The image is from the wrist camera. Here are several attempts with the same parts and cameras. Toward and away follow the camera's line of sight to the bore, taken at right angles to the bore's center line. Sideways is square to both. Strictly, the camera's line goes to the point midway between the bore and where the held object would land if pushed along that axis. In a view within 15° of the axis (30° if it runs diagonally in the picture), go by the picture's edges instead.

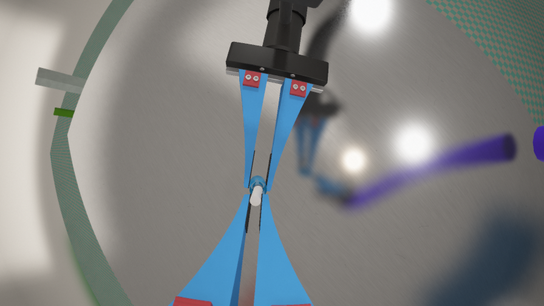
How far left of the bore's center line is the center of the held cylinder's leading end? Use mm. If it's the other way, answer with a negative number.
0
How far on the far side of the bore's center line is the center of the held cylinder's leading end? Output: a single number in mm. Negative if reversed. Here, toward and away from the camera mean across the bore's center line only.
-1
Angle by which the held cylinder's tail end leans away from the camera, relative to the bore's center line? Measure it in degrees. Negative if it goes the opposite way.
-2
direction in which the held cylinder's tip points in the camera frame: [0.01, -0.10, 1.00]

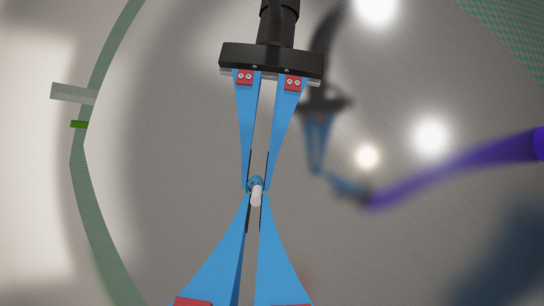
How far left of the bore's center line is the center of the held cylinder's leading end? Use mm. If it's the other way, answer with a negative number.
-3
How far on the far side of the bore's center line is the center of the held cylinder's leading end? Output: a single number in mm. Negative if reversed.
-1
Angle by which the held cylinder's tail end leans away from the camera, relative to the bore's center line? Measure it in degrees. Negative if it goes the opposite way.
2
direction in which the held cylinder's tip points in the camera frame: [-0.02, -0.15, 0.99]

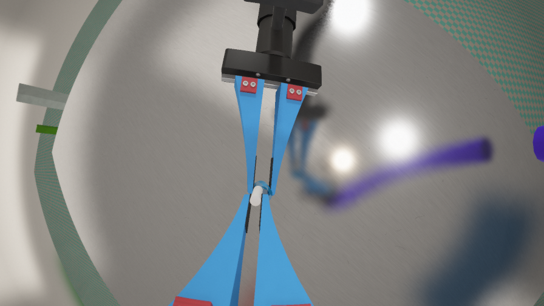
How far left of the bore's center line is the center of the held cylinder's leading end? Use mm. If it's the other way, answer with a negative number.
3
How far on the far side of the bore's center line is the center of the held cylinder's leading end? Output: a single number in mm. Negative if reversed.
-8
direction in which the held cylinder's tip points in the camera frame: [0.01, -0.10, 1.00]
